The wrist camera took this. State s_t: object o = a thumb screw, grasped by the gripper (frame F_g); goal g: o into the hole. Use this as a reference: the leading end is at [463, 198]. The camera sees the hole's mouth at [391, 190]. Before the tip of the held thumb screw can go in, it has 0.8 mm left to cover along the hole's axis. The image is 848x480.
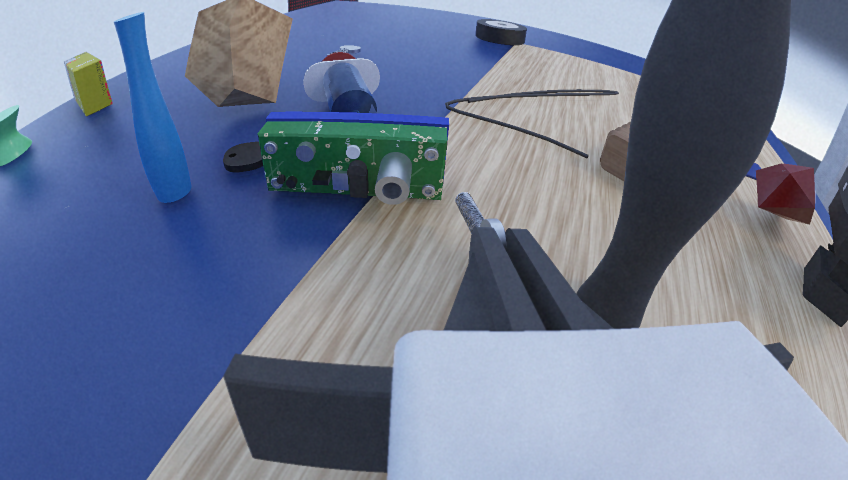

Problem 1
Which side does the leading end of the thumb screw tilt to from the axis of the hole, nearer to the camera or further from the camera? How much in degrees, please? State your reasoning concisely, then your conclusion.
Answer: Leading end at [463, 198]
10 mm back along its center line: [471, 214]
If it were straight, that would be at [464, 216]
The difference has a component of 1.9 px nearer to the camera
At about 2.4 px/mm, that's 1.9 / 2.4 = 0.8 mm
Its back end leans asin(0.8 / 10) = 5° that way, so its leading end points further from the camera
Final answer: further, 5°

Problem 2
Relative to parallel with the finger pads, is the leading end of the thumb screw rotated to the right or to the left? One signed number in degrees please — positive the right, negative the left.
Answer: -11

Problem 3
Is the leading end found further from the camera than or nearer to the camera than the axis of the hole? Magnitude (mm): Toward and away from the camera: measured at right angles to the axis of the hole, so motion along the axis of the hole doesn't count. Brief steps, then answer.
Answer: Leading end at [463, 198], hole at [391, 190]
Gap along the axis ≈ 0.8 mm
Pushed straight in, it lands at [463, 197]
Its miss has a component of 3.7 px further from the camera
Scale that way ≈ 2.34 px/mm
Offset = 3.7 / 2.34 = 1.6 mm
Final answer: further, 1.6 mm

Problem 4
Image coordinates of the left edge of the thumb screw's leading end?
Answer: [455, 199]

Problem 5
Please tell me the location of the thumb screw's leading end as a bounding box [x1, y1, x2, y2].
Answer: [455, 191, 471, 205]

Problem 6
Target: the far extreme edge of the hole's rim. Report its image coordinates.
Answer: [392, 198]

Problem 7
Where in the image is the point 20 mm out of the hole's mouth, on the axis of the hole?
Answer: [385, 227]

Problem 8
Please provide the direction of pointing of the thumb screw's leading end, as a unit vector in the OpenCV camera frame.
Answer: [-0.19, -0.59, 0.78]

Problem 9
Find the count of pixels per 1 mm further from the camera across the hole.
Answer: 2.4

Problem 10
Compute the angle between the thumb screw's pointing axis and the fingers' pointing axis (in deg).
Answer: 17°
